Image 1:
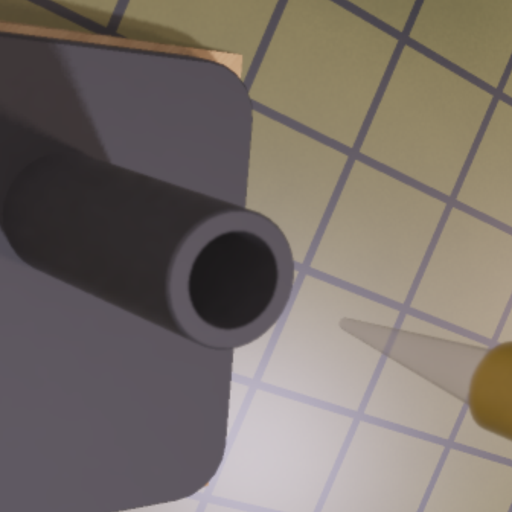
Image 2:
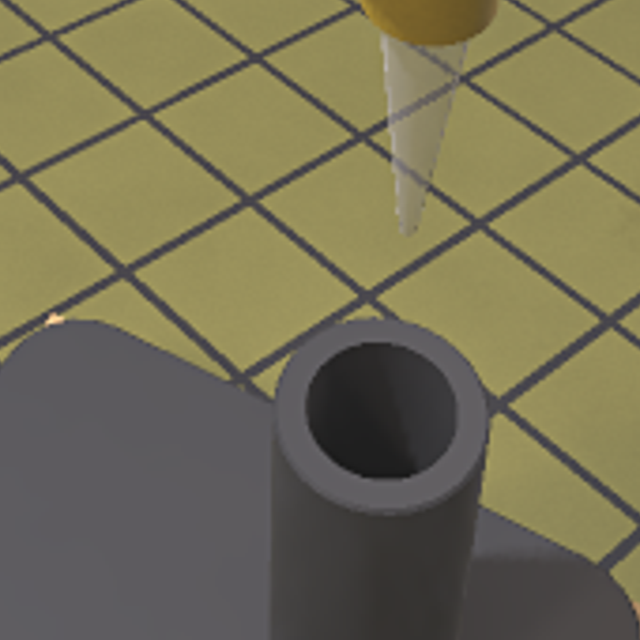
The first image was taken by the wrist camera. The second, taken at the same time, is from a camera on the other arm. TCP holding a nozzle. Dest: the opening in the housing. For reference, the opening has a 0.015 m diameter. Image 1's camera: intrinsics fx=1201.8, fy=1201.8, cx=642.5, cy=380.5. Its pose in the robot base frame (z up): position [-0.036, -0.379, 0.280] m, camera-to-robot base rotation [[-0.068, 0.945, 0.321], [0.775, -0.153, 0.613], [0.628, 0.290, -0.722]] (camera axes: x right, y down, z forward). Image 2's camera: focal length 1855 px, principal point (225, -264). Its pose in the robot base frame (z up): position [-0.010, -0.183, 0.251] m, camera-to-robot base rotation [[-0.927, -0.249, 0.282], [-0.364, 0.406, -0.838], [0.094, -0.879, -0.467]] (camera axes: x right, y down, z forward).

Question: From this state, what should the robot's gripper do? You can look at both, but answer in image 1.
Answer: It's lined up and straight, so guide it straight in.
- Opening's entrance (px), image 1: (234, 280)
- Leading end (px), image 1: (343, 323)
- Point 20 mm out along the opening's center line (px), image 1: (318, 313)
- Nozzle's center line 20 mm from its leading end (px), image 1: (445, 363)
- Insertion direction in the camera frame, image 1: [-0.77, -0.28, 0.57]
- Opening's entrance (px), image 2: (381, 409)
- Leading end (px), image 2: (408, 229)
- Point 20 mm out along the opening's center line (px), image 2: (391, 287)
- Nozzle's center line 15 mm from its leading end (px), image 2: (417, 119)
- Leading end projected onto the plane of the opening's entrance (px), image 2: (393, 400)
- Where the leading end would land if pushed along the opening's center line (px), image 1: (226, 276)
